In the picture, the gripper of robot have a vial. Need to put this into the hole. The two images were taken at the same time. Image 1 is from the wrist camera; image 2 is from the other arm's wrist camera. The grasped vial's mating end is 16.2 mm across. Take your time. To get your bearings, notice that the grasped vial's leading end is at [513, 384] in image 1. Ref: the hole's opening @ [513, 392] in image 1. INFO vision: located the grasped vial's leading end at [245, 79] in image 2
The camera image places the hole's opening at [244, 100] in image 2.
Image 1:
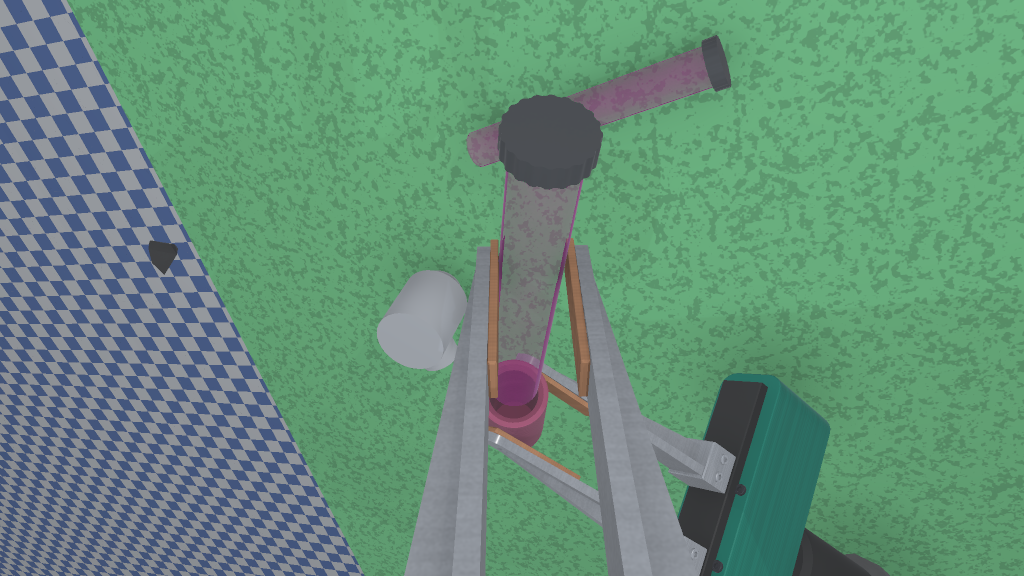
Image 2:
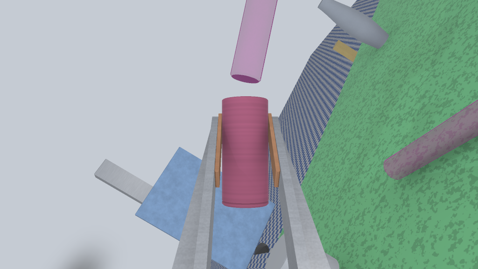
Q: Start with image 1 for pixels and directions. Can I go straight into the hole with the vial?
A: Not yet. Tilt the vial's rear end 4 degrees left and 11 degrees down in the image, pivoting on its tip. Then push it straight in.
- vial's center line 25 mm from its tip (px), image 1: [519, 348]
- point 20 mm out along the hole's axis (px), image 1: [513, 377]
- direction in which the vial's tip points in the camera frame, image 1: [-0.05, 0.54, 0.84]
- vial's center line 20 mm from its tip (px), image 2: [253, 42]
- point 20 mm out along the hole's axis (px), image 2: [244, 61]
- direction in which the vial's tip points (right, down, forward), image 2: [-0.21, 0.98, -0.06]
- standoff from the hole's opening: 11.0 mm
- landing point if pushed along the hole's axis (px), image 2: [245, 100]
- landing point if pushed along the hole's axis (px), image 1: [513, 392]
